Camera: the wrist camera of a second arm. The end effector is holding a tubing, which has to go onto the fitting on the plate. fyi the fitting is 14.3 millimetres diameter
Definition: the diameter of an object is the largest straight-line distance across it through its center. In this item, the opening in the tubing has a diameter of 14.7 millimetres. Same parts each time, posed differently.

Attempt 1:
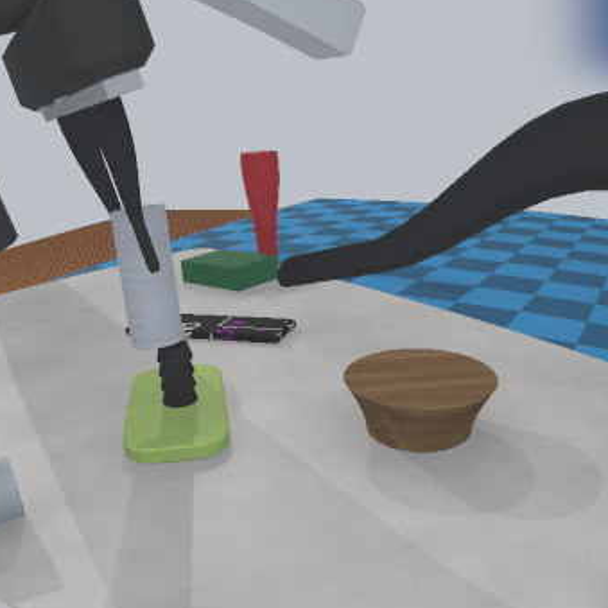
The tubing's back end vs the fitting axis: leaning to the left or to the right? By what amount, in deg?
1 deg left
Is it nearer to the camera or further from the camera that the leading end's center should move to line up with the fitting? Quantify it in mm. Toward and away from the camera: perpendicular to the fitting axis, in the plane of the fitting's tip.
2 mm further
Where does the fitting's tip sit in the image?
(172, 344)
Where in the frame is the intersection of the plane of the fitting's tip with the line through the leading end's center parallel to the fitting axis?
(158, 347)
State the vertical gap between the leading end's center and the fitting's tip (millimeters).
2

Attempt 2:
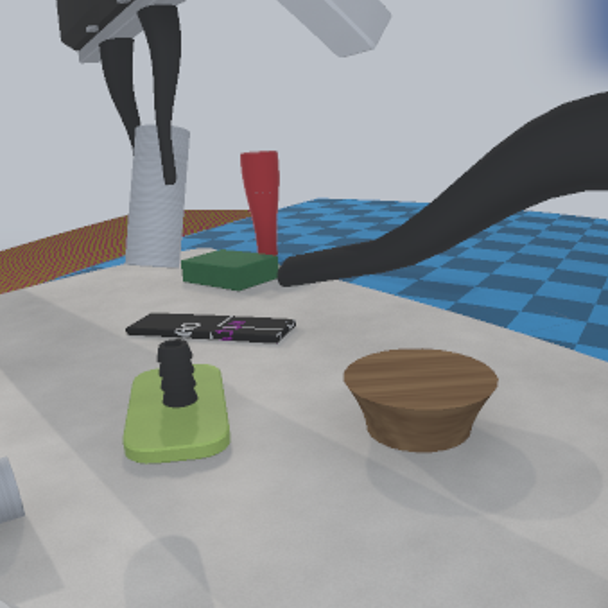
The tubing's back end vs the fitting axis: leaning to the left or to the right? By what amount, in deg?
12 deg right
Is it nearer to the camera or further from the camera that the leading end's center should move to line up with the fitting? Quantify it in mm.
2 mm further
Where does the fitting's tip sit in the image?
(172, 344)
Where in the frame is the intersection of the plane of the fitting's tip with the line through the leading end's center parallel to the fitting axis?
(163, 346)
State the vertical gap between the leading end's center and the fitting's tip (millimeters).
32

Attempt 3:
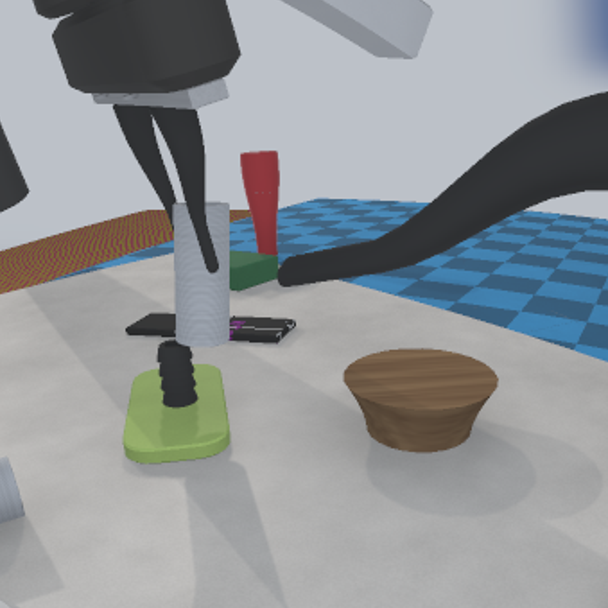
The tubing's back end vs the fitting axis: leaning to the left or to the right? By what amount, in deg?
6 deg right
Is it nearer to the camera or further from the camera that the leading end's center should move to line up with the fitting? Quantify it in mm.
5 mm further
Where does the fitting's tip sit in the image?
(172, 344)
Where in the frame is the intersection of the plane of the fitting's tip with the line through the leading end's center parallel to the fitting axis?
(203, 344)
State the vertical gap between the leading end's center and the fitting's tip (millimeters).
2

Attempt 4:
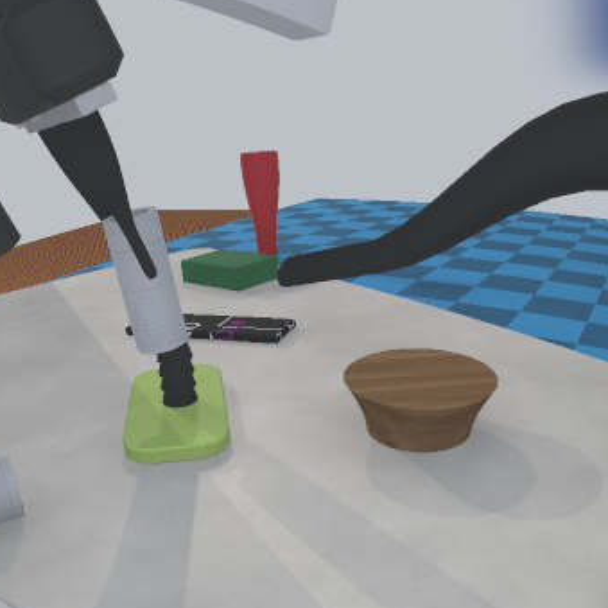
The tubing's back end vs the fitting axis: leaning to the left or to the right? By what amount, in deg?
6 deg left
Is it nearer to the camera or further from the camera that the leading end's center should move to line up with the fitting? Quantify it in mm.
1 mm further
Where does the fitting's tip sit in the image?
(172, 344)
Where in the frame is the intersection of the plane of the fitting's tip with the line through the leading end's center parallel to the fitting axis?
(163, 346)
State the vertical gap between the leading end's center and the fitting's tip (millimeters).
1
